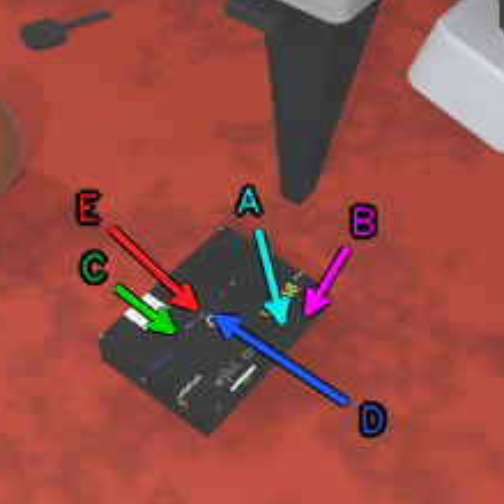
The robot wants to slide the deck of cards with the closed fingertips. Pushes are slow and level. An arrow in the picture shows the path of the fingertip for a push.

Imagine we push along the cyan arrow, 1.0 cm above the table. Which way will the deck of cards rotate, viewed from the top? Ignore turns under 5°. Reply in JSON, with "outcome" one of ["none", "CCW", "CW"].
{"outcome": "CW"}
